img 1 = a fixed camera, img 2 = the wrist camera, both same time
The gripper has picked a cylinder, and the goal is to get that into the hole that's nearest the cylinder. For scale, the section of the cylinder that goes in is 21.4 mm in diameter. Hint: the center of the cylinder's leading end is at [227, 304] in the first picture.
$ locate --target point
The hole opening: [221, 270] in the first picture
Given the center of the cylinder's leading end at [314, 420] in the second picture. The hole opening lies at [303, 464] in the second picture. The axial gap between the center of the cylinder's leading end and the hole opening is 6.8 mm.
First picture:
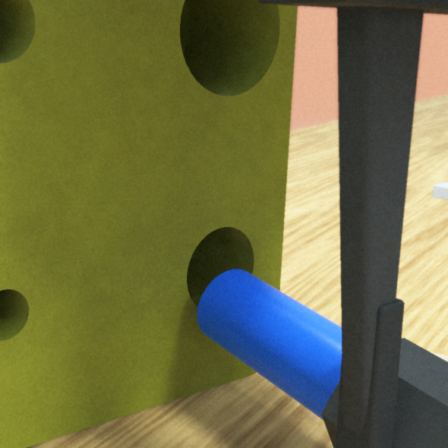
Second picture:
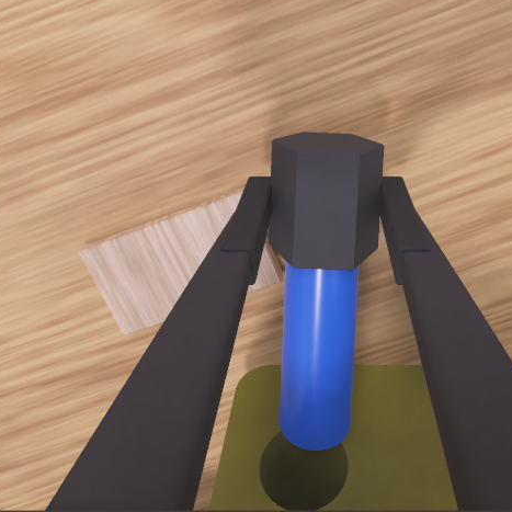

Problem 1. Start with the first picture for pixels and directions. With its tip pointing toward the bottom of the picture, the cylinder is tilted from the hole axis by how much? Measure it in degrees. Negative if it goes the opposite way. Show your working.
Tip at [227, 304]
50 mm back along its center line: [357, 388]
If it were straight, that would be at [366, 364]
The difference has a component of 25.9 px toward the bottom of the picture
At about 4.26 px/mm, that's 25.9 / 4.26 = 6.1 mm
Its tail end leans asin(6.1 / 50) = 7° that way, so its tip points toward the top of the picture
Answer: -7
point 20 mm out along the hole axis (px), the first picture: [269, 288]
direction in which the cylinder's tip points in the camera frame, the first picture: [-0.58, -0.32, 0.75]
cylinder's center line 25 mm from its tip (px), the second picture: [318, 341]
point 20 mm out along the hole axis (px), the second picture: [303, 405]
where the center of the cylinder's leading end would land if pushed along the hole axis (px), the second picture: [315, 438]
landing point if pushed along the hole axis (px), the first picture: [212, 297]
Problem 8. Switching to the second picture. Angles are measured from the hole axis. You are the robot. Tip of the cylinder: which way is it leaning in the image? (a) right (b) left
b
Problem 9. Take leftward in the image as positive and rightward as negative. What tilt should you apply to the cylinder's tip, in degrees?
-3°
